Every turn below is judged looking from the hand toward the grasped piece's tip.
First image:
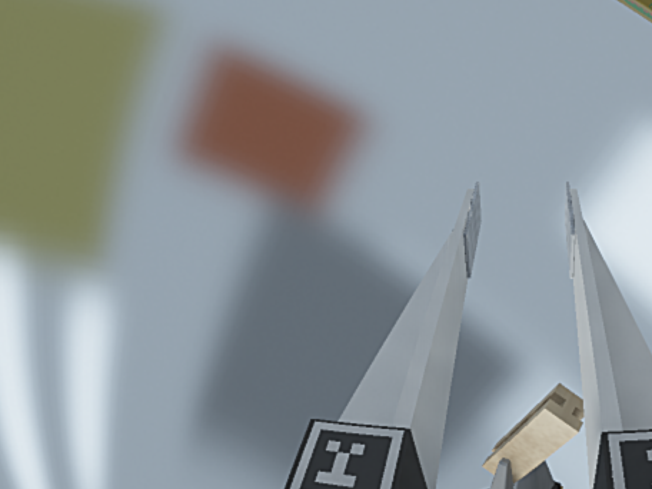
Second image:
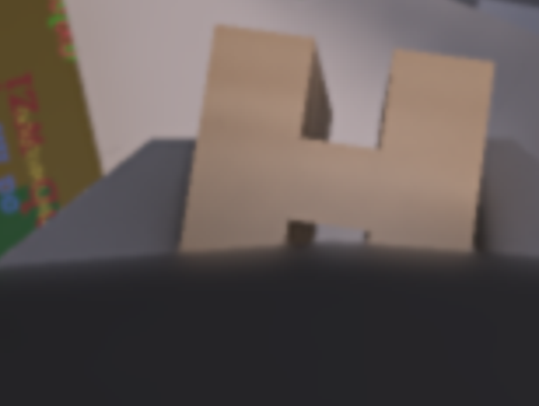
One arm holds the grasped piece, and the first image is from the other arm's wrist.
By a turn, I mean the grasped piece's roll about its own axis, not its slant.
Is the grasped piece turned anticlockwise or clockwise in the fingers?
clockwise
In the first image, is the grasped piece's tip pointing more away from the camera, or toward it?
toward
